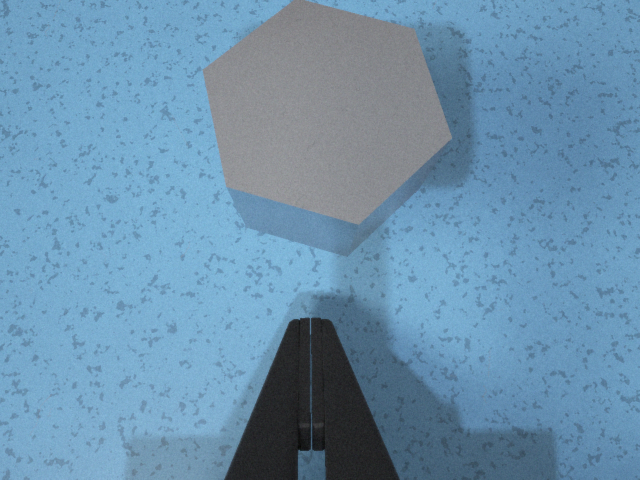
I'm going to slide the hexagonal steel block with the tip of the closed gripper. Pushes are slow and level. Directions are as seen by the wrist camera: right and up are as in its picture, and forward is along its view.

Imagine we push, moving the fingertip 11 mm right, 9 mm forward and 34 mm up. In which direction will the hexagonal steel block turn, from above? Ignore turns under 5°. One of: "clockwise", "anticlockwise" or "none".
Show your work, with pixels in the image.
The push goes from (310, 329) to (353, 188).
In the image, it goes mostly up.
The center of mass is at (323, 136). Projected to the push's height, it's at (323, 142).
The push's line passes right of the center of mass.
Pushing up, right of the center of mass, turns it counterclockwise.
Answer: anticlockwise

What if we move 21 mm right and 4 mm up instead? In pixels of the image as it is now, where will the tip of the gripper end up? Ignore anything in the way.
(398, 312)

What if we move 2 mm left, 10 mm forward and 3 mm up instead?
(304, 310)
